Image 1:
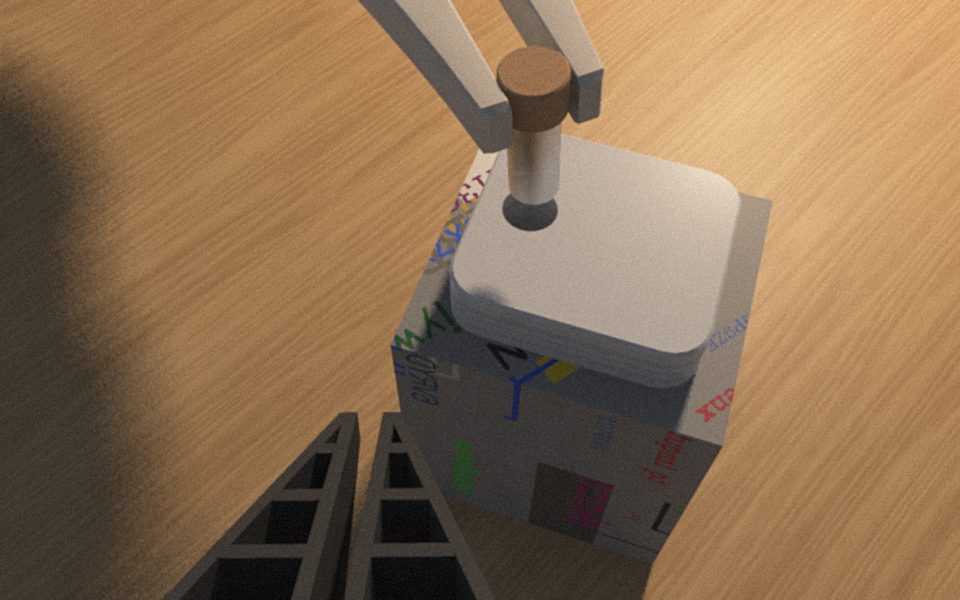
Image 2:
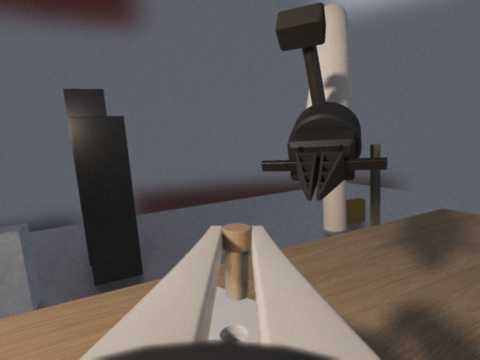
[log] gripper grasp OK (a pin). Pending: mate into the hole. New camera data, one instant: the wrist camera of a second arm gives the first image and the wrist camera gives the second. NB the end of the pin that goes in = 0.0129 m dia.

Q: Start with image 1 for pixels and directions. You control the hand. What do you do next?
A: Tilt the pin's upper end 3.6° right, pivoting on its leading end. Move the pin 7.5 mm farther from the camera. Then push it straight in.
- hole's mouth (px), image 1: [529, 209]
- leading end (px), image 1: [534, 184]
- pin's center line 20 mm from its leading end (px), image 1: [533, 130]
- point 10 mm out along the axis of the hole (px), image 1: [532, 185]
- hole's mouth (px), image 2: [233, 333]
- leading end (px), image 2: [237, 294]
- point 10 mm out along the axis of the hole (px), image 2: [232, 317]
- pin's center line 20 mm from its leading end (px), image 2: [236, 260]
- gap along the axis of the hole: 19.3 mm
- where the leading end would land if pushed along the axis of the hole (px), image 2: [239, 325]
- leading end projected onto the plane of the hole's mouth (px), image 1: [529, 230]
